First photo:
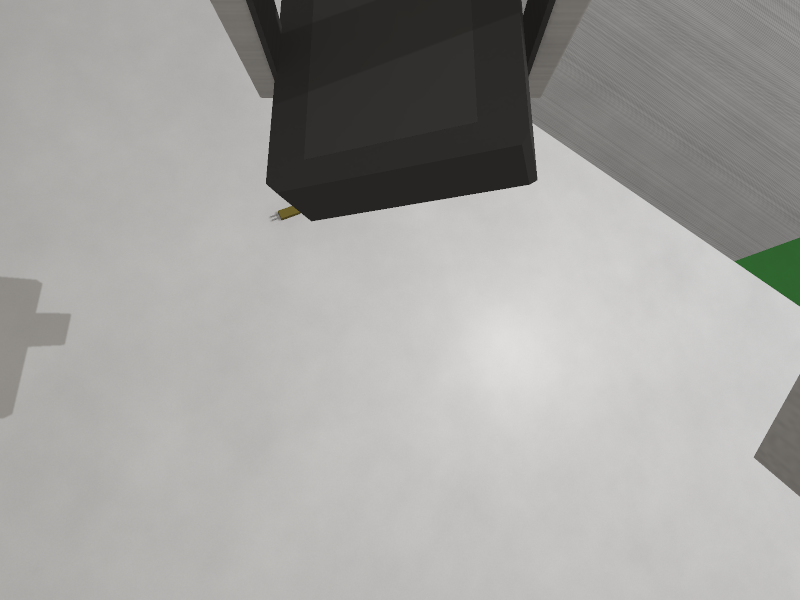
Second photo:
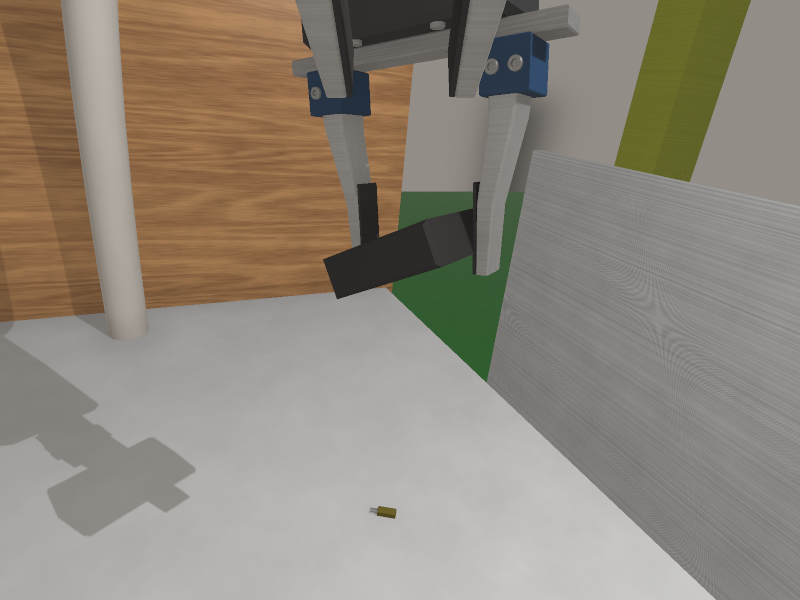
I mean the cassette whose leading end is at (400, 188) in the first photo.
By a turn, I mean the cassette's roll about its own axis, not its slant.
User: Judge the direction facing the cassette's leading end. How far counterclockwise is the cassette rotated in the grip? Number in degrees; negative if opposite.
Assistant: 20

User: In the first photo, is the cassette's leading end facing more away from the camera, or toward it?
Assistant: toward

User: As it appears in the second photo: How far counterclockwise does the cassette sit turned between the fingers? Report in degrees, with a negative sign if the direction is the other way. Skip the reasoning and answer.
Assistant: 20
